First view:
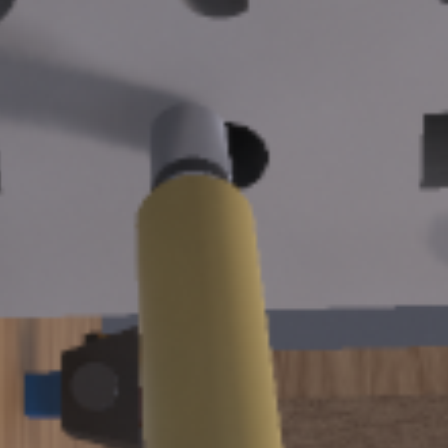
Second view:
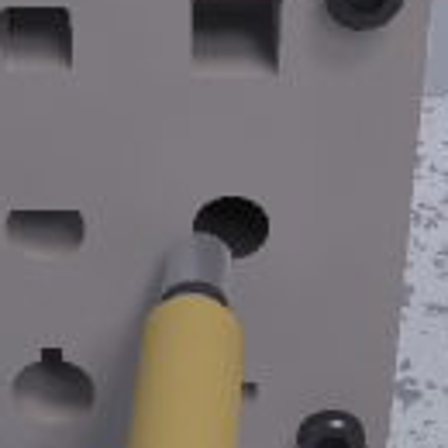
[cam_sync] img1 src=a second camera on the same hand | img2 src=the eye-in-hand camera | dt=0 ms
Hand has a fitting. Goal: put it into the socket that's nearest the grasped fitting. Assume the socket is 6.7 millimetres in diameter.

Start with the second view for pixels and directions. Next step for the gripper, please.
Tilt the fitting's back end 4° right and 2° to the far side, pivoting on its tip. Shift the fitting 2.9 mm right and 2.7 mm to the near side. Then push it straight in.
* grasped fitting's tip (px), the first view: (187, 134)
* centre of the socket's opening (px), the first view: (224, 158)
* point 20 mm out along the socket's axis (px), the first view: (232, 331)
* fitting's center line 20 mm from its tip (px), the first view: (200, 293)
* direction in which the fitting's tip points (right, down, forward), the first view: [-0.03, -0.52, 0.85]
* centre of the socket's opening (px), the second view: (230, 228)
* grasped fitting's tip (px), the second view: (198, 258)
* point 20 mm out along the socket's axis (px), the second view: (238, 373)
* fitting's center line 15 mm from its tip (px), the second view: (189, 361)
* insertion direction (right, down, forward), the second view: [0.04, -0.59, 0.81]
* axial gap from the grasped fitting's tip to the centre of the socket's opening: 0.7 mm
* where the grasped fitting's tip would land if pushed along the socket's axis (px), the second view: (198, 254)
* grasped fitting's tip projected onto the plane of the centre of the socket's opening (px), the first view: (187, 129)
